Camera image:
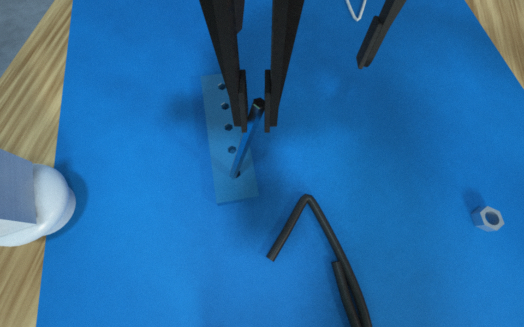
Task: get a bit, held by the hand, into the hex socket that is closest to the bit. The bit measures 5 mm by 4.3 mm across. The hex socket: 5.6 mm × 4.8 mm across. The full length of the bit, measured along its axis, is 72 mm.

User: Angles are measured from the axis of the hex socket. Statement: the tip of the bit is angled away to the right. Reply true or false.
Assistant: false
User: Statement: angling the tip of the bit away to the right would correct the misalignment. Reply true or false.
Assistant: true
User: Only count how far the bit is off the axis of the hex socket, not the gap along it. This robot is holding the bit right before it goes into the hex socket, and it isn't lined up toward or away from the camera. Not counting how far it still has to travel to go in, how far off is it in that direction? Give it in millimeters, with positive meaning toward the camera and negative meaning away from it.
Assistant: +1 mm
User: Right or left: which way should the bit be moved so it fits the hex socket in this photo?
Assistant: right
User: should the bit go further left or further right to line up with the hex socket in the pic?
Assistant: further right
